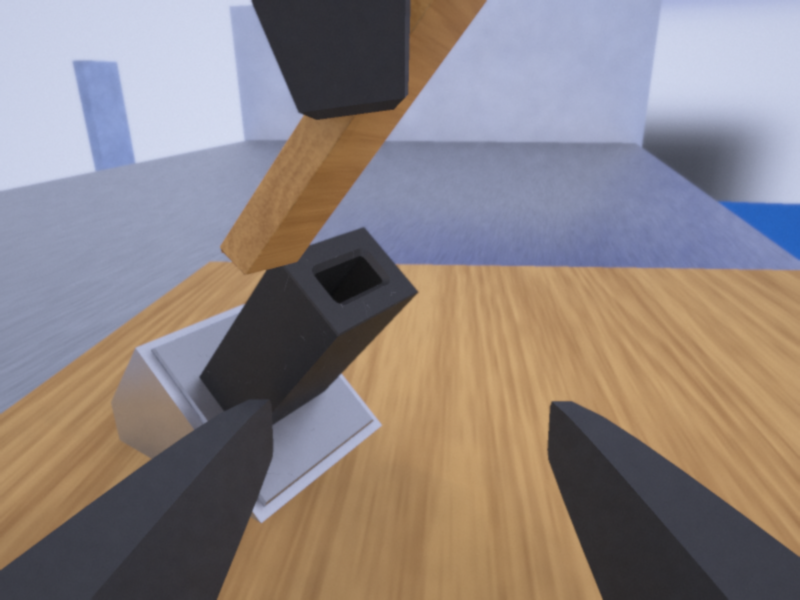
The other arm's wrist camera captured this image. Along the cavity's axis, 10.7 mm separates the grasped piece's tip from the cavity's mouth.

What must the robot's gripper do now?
Tilt the grasped piece's tail end 14 degrees towards the camera, pivoting on its tip. Roll it 4 degrees clockwise, as seen from its tail end. Shift the grasped piece 18.8 mm right and 25.1 mm away from the camera. Then push it straight in.
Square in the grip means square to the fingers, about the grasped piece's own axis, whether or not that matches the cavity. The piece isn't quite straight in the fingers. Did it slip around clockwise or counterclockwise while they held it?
It slipped around clockwise, 21 degrees.
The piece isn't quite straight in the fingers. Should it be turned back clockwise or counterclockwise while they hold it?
It should be turned back counterclockwise, 21 degrees.
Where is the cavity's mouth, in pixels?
(352,275)
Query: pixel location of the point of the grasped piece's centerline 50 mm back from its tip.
(412,33)
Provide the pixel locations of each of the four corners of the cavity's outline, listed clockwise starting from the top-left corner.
(315,270), (364,251), (387,278), (339,301)
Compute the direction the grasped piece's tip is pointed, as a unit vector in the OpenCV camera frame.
[-0.60, 0.69, 0.41]
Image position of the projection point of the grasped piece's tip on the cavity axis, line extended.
(374,247)
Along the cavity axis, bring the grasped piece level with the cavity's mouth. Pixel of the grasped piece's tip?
(239,289)
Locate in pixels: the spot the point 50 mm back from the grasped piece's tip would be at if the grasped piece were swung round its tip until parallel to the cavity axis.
(390,38)
